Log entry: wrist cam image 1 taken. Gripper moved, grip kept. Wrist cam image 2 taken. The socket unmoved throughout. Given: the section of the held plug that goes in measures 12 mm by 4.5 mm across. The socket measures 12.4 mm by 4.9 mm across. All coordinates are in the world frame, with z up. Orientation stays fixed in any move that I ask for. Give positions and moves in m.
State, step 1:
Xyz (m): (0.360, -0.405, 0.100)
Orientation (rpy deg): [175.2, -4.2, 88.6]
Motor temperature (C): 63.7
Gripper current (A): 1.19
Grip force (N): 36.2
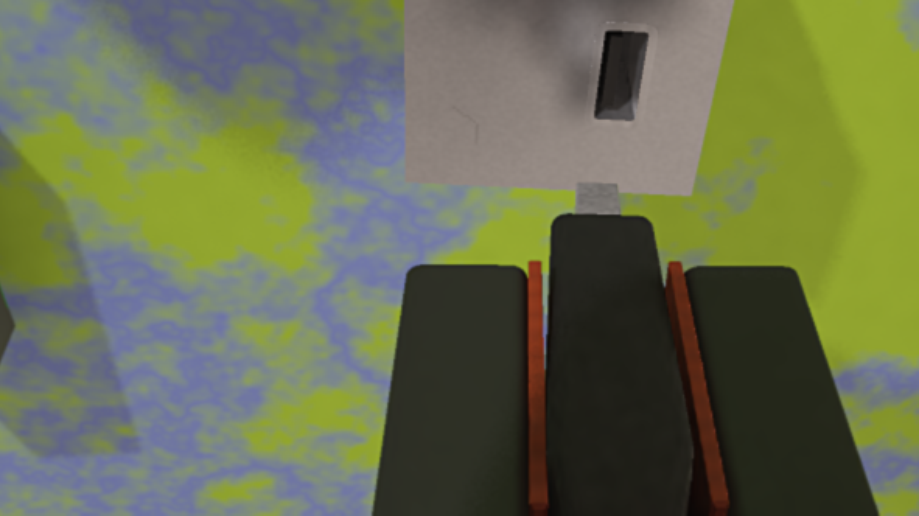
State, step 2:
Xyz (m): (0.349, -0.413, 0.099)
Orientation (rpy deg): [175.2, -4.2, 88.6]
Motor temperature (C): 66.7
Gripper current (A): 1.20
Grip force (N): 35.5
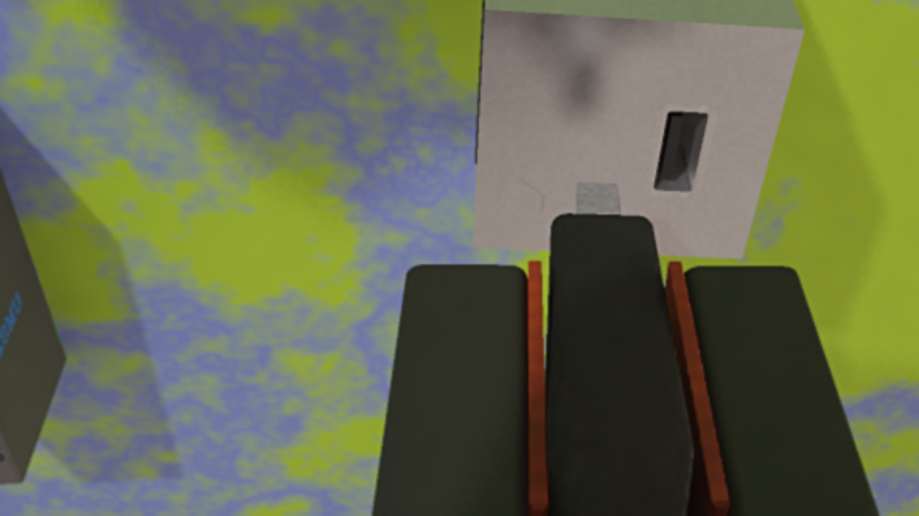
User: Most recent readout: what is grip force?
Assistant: 35.5 N

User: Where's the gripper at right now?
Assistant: (0.349, -0.413, 0.099)
